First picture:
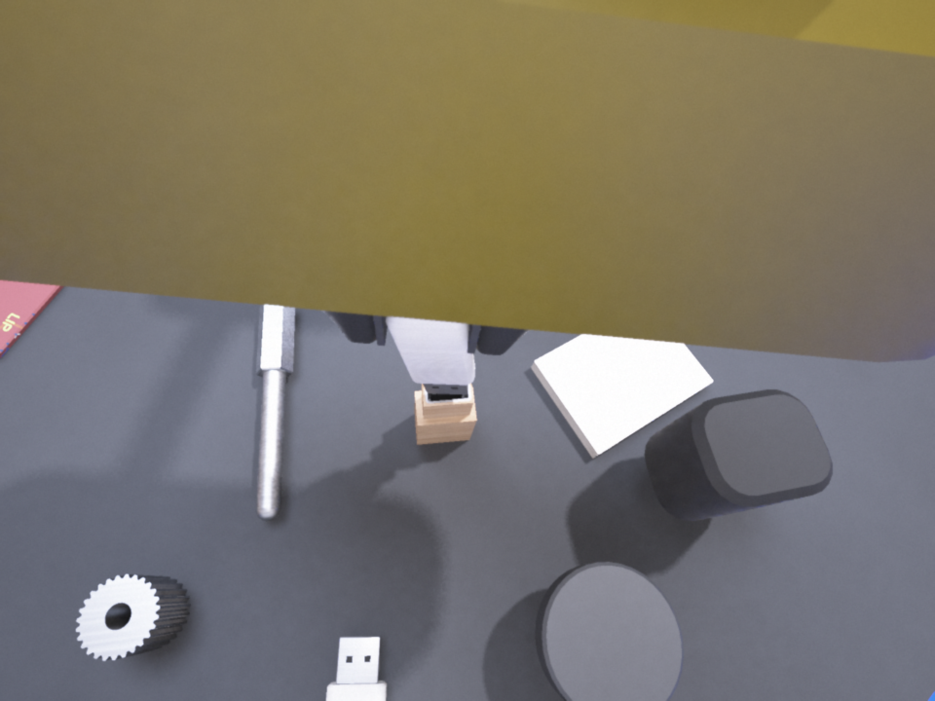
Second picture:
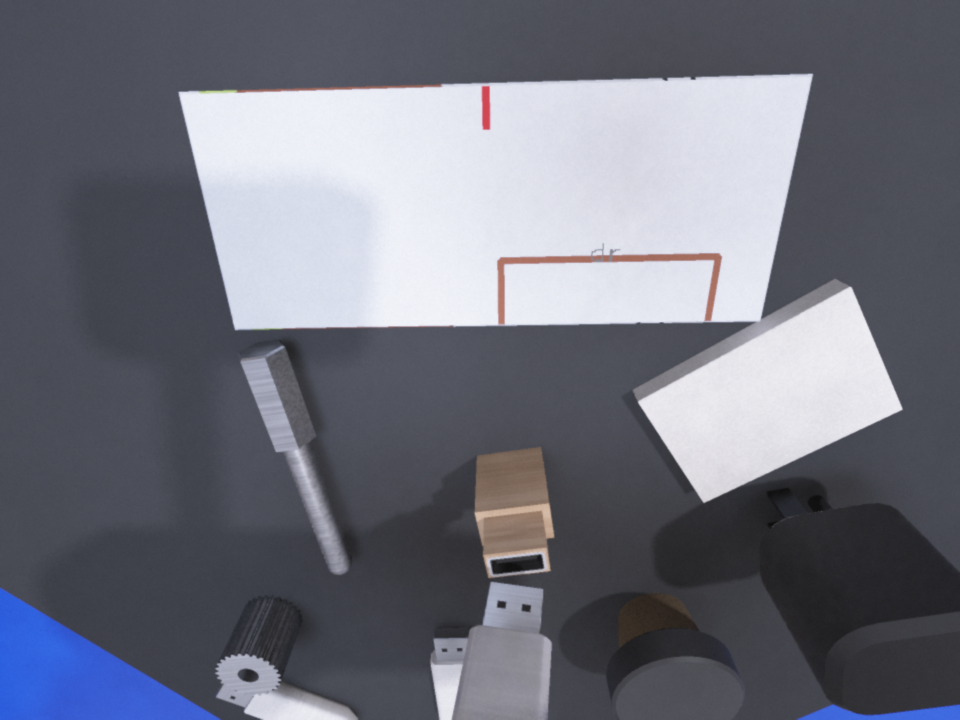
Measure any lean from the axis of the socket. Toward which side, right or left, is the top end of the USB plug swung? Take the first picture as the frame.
left
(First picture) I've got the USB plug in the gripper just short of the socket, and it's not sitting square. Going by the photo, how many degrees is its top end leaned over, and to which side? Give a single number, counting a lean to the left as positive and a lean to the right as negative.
8°
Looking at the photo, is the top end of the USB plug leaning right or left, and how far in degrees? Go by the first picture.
Left, 8°
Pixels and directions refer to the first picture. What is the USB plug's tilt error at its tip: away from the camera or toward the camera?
The tip is off by 3° away from the camera.
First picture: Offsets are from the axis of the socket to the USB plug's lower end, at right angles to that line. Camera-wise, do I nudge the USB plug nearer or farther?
farther
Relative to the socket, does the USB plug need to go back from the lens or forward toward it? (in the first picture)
Back from the lens, 0.8 mm.
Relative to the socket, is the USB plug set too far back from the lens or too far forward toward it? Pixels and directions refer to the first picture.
Too far forward toward the lens, 0.8 mm.
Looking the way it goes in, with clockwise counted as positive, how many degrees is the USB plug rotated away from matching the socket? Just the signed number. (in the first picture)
+10
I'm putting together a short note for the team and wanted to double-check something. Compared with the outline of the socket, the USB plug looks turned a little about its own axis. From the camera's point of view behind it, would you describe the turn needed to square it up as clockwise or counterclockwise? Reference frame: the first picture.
Counterclockwise
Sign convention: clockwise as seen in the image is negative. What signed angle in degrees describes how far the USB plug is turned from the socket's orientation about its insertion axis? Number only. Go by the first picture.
-10
